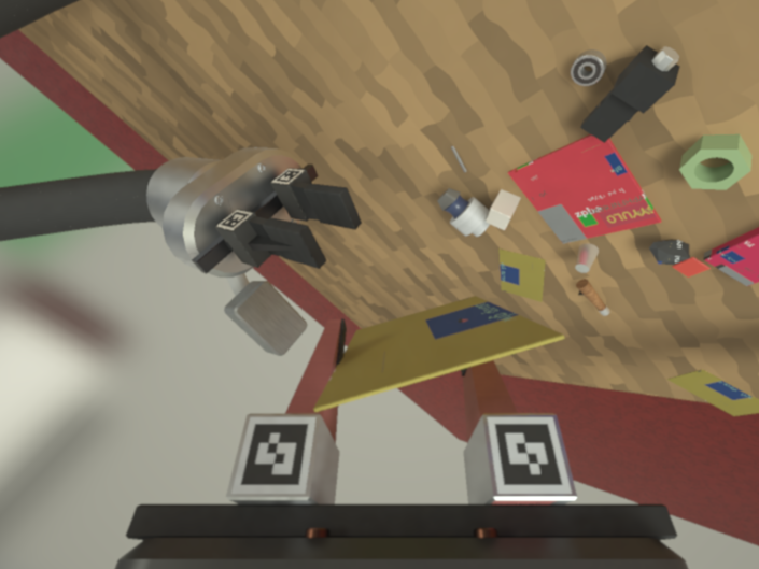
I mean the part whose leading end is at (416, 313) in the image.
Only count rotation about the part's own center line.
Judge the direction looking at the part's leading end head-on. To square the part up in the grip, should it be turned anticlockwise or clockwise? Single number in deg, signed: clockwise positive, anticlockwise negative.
-16

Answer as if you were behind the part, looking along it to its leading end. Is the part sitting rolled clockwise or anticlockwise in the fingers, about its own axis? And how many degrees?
16° anticlockwise

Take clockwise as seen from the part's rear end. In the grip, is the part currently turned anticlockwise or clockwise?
Anticlockwise

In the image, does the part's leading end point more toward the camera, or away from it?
Away
